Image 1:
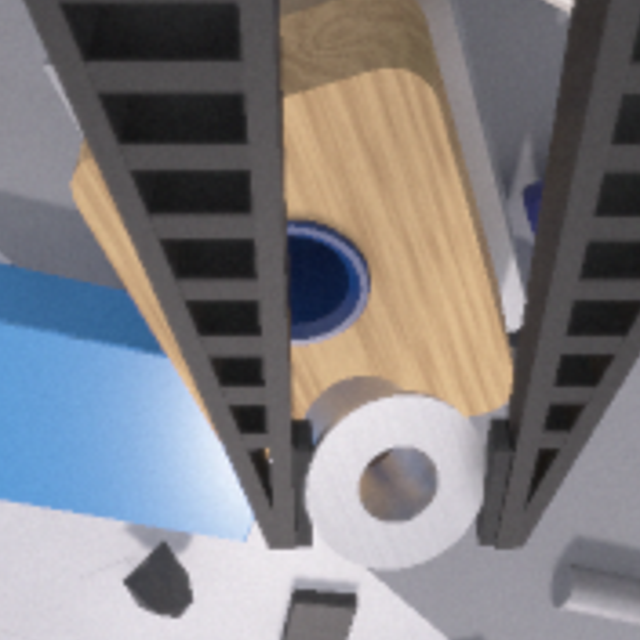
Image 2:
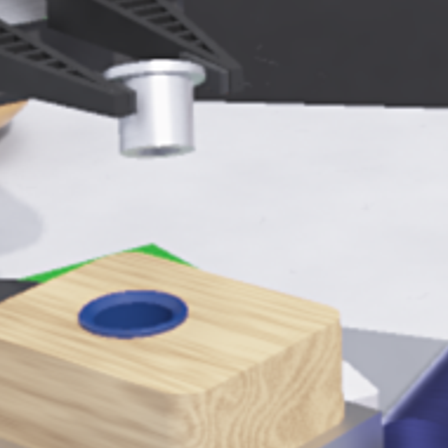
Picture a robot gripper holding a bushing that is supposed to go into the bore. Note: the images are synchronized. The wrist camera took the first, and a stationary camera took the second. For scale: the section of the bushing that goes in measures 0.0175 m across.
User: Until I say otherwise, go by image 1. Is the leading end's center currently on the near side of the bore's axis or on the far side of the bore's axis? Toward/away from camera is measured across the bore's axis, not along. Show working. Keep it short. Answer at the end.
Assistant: Image 1: leading end at (361, 435), bore at (292, 289)
Image 2: leading end at (157, 151), bore at (133, 310)
Let g be the gap along the axis, d the offset away from image 1's camera, and s the offset to the right in image 1
s ≈ 10.2 mm
In image 1 it looks 19.9 mm out along the axis: 0.63 g + 0.78 d - 0.04 s = 19.9
In image 2 it looks 35.5 mm out along the axis: 0.92 g - 0.34 d + 0.18 s = 35.5
Solving: g = 35.6 mm, d = -2.7 mm
Final answer: Near side

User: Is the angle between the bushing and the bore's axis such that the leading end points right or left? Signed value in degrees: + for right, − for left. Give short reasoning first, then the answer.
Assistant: Leading end at (361, 435)
10 mm back along its center line: (380, 460)
If it were straight, that would be at (362, 489)
The difference has a component of 17.0 px right
At about 7.53 px/mm, that's 17.0 / 7.53 = 2.3 mm
Its tail end leans asin(2.3 / 10) = 13° that way, so its leading end points left
Final answer: -13

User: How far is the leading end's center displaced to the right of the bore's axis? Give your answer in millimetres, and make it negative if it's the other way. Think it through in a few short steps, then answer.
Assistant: Leading end at (361, 435), bore at (292, 289)
Gap along the axis ≈ 35.5 mm
Pushed straight in, it lands at (355, 276)
Its miss has a component of 62.8 px right
Scale that way ≈ 6.16 px/mm
Offset = 62.8 / 6.16 = 10.2 mm
Final answer: 10.2

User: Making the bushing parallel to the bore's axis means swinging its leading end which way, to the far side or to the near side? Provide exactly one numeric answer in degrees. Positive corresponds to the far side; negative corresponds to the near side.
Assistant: -26
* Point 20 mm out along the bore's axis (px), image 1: (290, 373)
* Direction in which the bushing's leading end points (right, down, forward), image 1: [-0.25, -0.37, 0.90]
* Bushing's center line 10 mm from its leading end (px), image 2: (155, 108)
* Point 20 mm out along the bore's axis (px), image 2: (128, 228)
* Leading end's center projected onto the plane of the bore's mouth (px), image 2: (166, 296)
